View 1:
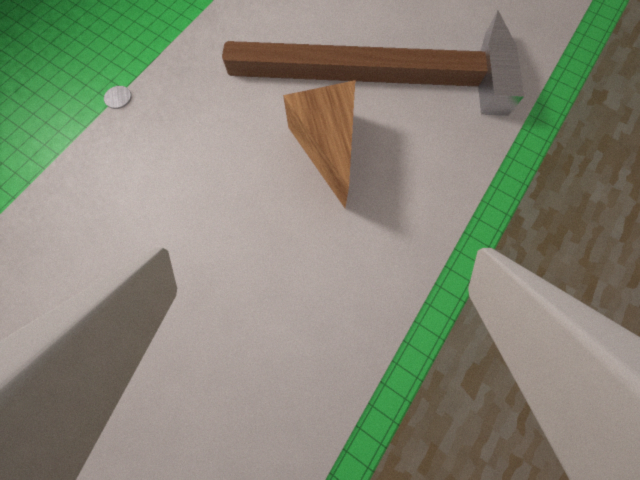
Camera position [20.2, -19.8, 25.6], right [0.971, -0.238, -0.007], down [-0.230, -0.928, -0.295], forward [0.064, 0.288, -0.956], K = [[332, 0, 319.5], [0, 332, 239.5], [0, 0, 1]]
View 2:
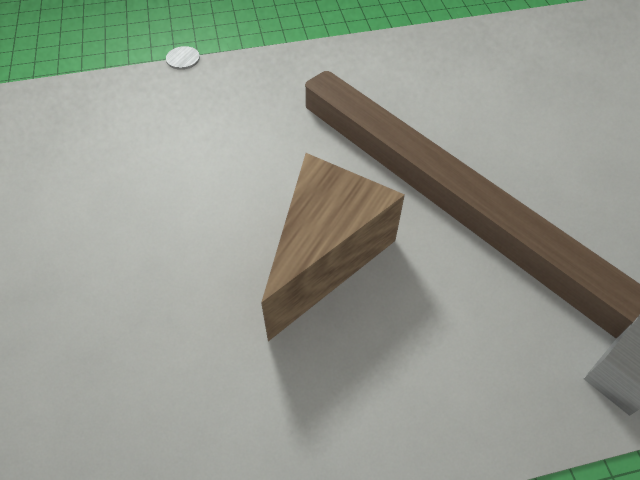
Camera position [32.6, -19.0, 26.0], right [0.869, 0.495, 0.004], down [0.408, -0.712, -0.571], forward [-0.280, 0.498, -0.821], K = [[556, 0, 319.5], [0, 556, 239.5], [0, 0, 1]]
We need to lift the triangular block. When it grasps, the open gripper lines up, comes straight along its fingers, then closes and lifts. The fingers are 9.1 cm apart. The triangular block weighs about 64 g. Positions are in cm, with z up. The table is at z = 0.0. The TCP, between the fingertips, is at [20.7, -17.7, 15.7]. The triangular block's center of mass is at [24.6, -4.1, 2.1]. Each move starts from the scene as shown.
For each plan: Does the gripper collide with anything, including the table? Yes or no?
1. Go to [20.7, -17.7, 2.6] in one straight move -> No
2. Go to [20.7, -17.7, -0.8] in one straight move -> Yes
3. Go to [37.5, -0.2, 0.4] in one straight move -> Yes
